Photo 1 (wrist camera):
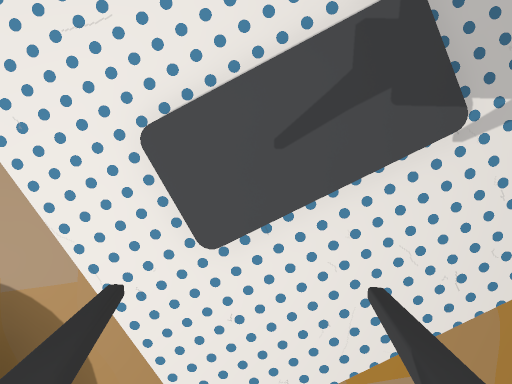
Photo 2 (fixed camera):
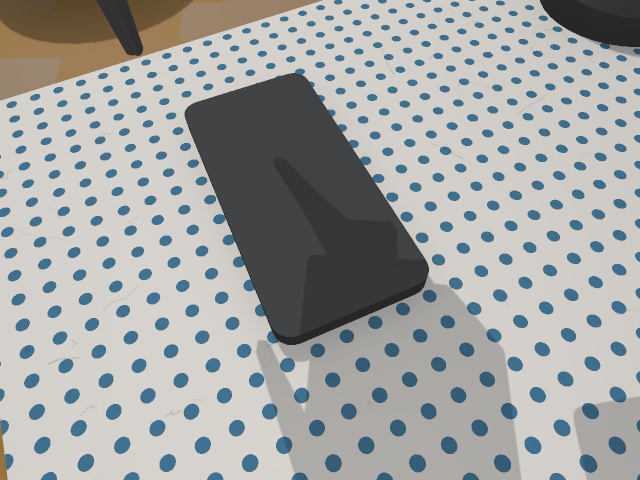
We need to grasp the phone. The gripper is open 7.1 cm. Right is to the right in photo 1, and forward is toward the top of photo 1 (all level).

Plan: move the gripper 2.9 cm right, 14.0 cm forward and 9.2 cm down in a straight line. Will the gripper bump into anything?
Yes.
